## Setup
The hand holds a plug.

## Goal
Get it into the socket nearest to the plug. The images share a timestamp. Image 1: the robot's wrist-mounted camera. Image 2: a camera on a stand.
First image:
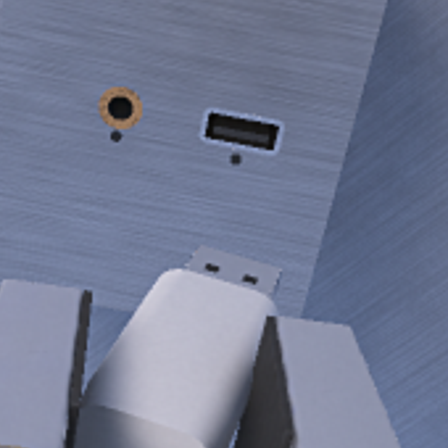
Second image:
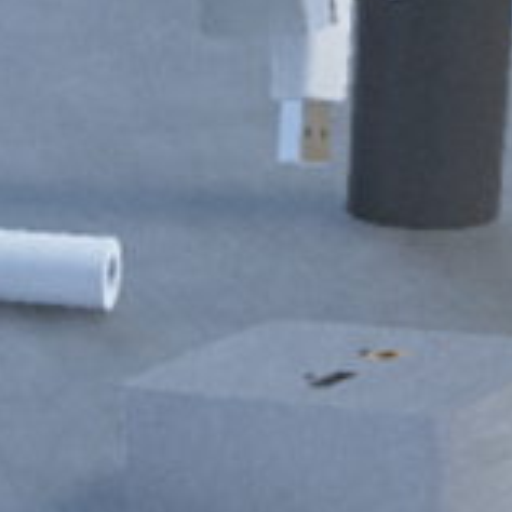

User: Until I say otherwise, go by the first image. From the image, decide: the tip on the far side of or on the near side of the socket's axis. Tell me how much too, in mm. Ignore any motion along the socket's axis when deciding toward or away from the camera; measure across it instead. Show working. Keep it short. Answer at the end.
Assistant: The first image: tip at (237, 269), socket at (241, 131)
The second image: tip at (304, 162), socket at (332, 379)
Let g be the gap along the axis, d the offset away from the first image's camera, and s the offset to the right in the first image
s ≈ 1.6 mm
In the first image it looks 18.8 mm out along the axis: 0.37 g + 0.93 d - 0.01 s = 18.8
In the second image it looks 42.0 mm out along the axis: 0.97 g + 0.1 d - 0.22 s = 42.0
Solving: g = 43.4 mm, d = 3.0 mm
Answer: Far side, 3.0 mm

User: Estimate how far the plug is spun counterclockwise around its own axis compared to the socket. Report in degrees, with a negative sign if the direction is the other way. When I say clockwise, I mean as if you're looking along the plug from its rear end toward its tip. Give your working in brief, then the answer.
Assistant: Across its tip, its midline runs from (196, 257) to (279, 281)
Matched to the socket, that would run from (196, 257) to (279, 281)
So it's rolled about 0°
Answer: 0

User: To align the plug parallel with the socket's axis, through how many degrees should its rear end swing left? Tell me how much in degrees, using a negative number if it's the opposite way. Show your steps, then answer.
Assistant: Tip at (237, 269)
30 mm back along its center line: (175, 383)
If it were straight, that would be at (225, 395)
The difference has a component of 51.3 px left
At about 8.74 px/mm, that's 51.3 / 8.74 = 5.9 mm
Its rear end leans asin(5.9 / 30) = 11° that way, so its tip points right
Answer: -11

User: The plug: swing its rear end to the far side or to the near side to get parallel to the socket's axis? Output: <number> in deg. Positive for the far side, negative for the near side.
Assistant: 1

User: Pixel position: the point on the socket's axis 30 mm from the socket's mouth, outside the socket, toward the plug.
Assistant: (233, 206)

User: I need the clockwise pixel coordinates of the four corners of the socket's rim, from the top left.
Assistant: (209, 111), (279, 125), (273, 151), (204, 137)

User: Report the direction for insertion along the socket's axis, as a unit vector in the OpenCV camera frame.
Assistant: [0.11, -0.51, 0.86]

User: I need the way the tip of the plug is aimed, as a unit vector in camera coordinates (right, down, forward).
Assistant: [0.30, -0.46, 0.84]

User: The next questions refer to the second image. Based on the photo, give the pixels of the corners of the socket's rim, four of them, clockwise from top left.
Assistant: (305, 386), (337, 371), (358, 373), (326, 388)

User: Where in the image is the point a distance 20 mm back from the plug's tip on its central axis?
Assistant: (310, 57)

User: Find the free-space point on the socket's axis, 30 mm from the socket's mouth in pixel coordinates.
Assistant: (326, 229)

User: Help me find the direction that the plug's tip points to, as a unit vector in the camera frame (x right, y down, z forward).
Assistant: [-0.03, 0.99, 0.15]

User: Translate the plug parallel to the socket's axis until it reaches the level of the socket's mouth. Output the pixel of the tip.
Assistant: (313, 380)

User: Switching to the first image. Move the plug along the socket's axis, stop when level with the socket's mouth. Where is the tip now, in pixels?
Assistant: (249, 149)
